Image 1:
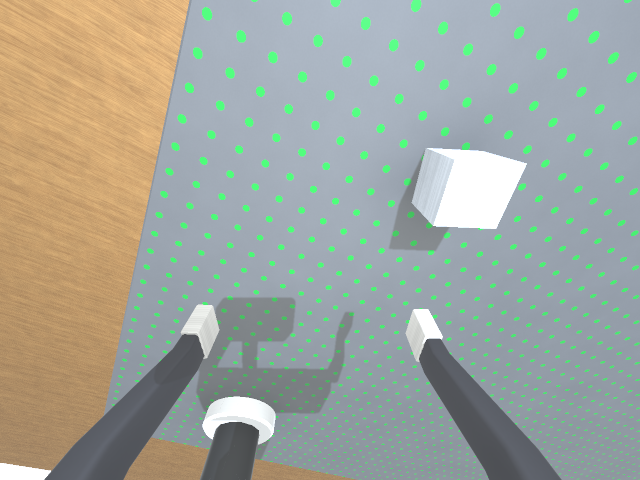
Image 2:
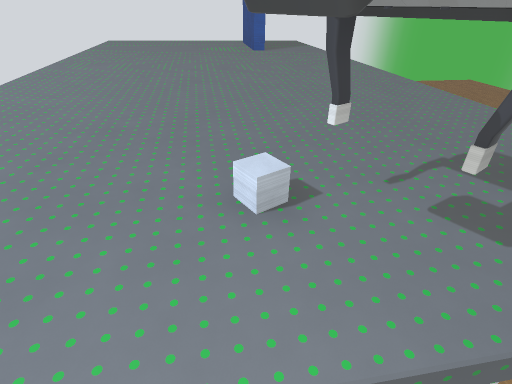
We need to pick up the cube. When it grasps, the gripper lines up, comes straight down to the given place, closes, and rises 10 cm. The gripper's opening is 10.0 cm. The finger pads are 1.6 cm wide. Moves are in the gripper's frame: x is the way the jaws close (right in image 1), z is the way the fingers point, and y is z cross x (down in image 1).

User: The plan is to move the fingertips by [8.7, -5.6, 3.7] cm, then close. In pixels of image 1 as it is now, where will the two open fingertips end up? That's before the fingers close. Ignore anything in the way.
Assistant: [385, 194] and [565, 200]

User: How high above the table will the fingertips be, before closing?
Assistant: 3.7 cm

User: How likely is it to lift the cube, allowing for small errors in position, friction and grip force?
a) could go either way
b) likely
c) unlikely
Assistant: a

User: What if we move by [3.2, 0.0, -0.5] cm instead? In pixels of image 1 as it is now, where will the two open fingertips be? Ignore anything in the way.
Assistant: [278, 326] and [474, 330]

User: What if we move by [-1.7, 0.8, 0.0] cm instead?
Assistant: [187, 328] and [373, 331]

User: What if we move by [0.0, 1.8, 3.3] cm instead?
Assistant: [239, 298] and [387, 301]

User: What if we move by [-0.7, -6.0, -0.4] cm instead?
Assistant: [164, 214] and [427, 221]
